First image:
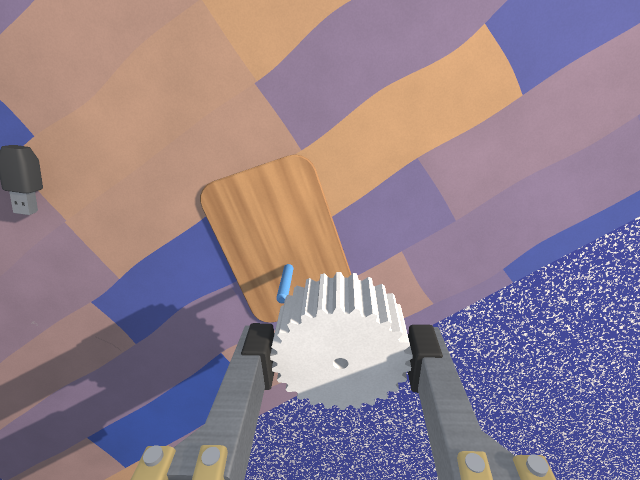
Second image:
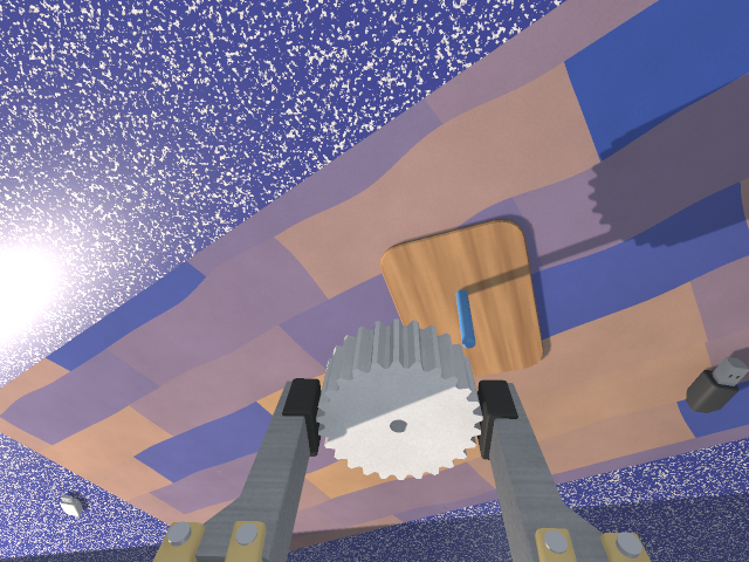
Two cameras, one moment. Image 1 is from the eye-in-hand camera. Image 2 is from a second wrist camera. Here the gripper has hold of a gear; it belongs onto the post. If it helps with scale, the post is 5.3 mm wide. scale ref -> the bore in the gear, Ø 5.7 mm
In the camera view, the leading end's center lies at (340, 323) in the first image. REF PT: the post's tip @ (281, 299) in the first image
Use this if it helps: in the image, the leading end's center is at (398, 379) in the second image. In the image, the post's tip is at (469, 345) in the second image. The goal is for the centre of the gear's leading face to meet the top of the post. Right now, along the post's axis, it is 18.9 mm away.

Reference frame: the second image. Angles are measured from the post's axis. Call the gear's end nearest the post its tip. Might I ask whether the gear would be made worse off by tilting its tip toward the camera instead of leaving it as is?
No
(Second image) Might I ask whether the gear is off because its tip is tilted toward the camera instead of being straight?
No
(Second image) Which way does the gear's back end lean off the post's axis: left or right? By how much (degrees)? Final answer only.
Right, 2.7°
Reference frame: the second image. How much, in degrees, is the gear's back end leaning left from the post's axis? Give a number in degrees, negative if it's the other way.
-2.7
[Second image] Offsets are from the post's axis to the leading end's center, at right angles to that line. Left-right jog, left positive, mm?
-27 mm
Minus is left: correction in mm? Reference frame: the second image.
27 mm
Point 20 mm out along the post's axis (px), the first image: (276, 325)
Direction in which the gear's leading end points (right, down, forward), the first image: [0.04, -0.48, 0.88]
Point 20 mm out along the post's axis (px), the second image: (475, 385)
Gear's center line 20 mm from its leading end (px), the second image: (398, 422)
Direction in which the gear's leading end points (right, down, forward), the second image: [0.04, -0.48, 0.88]
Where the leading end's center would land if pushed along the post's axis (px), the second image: (400, 342)
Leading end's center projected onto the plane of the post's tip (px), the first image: (339, 299)
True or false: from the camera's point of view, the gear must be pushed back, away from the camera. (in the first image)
True
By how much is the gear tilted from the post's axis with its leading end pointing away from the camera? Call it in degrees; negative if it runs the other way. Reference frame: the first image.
-7.0
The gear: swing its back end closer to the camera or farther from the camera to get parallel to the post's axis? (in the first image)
Closer
